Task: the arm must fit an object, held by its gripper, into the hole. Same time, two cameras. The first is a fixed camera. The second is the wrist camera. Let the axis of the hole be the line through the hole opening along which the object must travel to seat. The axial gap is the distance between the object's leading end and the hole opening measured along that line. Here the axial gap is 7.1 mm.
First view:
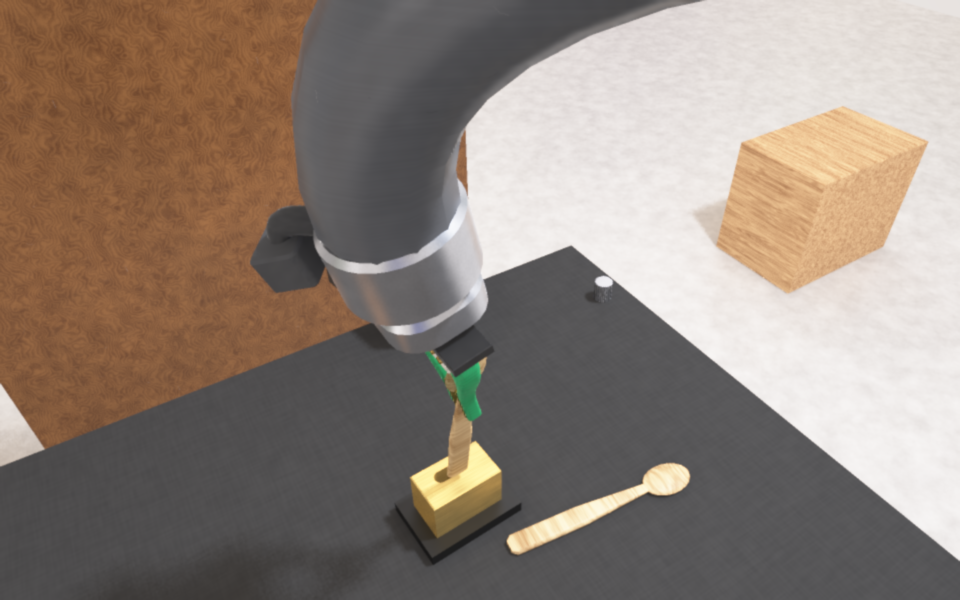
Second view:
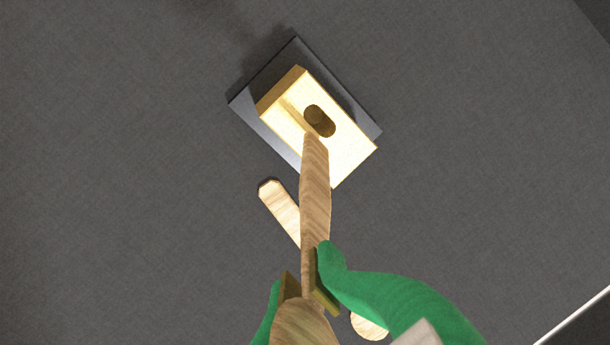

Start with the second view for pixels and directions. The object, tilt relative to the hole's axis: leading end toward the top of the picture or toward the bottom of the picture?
Up

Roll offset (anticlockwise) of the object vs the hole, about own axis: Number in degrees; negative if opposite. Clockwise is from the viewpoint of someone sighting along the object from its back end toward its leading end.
-2

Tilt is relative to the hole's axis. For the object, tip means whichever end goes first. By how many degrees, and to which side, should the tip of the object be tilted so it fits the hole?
12° to the left

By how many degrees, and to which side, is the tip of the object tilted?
12° to the right

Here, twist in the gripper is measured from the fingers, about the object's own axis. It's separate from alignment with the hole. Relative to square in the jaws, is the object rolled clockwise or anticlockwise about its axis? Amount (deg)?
0°

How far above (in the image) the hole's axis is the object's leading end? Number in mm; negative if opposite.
-8.9

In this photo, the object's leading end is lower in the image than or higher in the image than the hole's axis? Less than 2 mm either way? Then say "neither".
Lower
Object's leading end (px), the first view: (457, 472)
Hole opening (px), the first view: (446, 473)
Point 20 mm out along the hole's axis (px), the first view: (445, 456)
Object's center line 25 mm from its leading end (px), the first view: (458, 458)
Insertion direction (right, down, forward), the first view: [0.02, 0.77, 0.64]
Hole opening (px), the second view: (319, 121)
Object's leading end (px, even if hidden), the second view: (316, 141)
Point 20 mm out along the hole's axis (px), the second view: (328, 129)
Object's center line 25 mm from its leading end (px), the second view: (315, 160)
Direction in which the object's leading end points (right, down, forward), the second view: [0.02, -0.42, 0.91]
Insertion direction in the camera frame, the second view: [-0.18, -0.31, 0.93]
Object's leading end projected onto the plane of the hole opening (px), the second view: (313, 137)
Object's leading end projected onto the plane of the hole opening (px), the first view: (457, 478)

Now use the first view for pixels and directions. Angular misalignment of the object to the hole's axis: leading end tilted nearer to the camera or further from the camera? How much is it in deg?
Further, 13°

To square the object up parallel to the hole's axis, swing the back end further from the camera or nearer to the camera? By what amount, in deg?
Further, 13°

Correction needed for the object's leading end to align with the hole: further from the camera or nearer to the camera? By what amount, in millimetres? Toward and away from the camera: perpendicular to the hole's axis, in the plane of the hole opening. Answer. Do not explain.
Further, 5.4 mm
